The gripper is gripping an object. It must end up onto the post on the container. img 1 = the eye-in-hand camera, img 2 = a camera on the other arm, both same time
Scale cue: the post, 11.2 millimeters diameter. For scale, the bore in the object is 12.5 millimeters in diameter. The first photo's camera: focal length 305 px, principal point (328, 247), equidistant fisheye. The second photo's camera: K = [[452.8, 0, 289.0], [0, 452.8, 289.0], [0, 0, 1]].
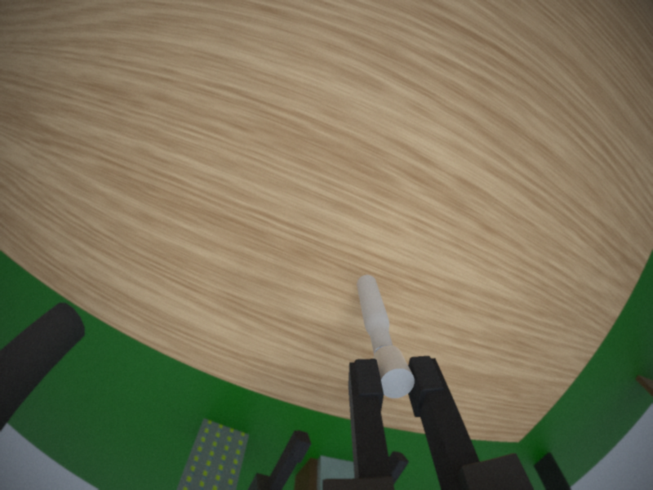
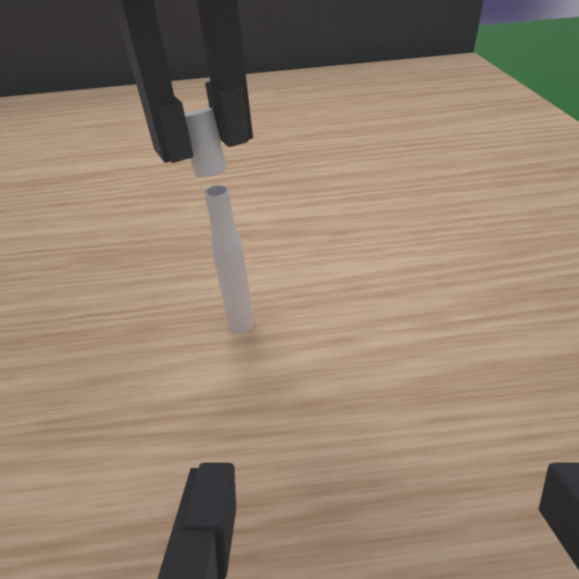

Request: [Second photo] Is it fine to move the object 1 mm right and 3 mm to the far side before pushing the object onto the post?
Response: Not yet. That move goes the wrong way. Swing the object's rear end 5° right and 13° to the near side, pivoting on its leading end. Move the object 1 mm right and 3 mm to the near side. Then slide it straight on.
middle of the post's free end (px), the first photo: (384, 353)
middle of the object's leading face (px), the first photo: (387, 358)
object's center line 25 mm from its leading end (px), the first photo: (396, 382)
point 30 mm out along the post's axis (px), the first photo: (393, 392)
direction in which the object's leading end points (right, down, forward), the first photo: [0.02, -0.09, 1.00]
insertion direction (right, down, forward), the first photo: [0.00, -0.32, 0.95]
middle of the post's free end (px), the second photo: (216, 190)
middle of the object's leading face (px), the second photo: (211, 172)
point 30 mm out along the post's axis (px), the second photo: (204, 126)
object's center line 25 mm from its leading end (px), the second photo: (195, 114)
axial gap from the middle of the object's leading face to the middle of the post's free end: 8 mm
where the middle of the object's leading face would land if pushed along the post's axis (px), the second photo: (214, 188)
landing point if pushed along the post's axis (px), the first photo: (385, 349)
